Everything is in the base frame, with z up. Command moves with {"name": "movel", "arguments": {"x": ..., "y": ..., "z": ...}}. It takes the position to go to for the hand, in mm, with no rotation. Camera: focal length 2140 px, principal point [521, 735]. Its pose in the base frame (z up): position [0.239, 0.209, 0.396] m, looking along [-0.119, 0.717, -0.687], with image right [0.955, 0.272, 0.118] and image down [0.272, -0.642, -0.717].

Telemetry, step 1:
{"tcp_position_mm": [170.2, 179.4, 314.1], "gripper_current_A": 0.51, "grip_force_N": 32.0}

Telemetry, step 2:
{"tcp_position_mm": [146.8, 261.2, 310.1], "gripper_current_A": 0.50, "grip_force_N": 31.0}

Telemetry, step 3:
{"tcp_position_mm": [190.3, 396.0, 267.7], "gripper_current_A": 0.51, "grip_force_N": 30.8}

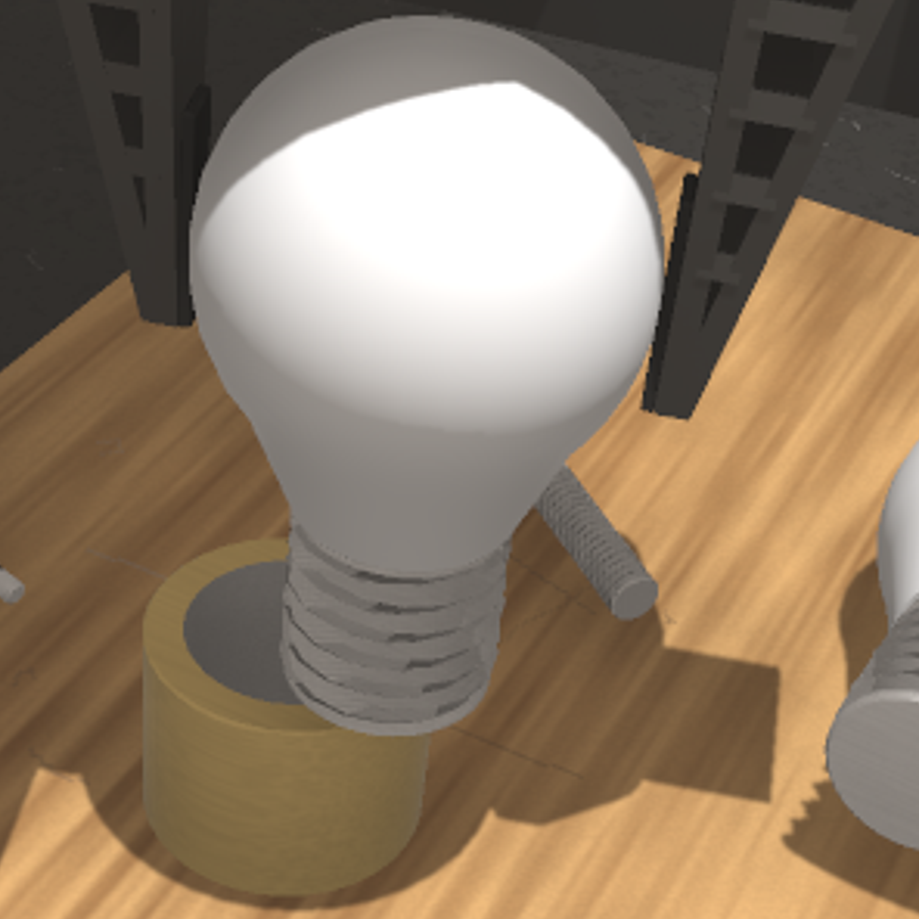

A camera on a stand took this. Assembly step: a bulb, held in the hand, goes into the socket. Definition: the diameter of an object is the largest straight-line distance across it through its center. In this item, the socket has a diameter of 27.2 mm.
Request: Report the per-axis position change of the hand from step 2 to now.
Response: [43.5, 134.8, -42.4]
